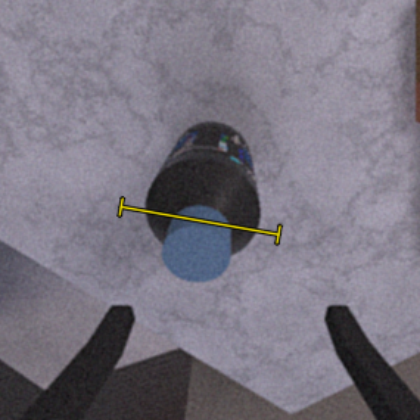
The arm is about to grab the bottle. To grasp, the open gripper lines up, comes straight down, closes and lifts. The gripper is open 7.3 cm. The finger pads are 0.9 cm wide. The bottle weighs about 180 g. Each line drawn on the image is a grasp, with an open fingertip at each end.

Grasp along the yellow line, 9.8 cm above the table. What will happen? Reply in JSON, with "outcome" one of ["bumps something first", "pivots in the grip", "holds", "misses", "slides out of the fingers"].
{"outcome": "holds"}
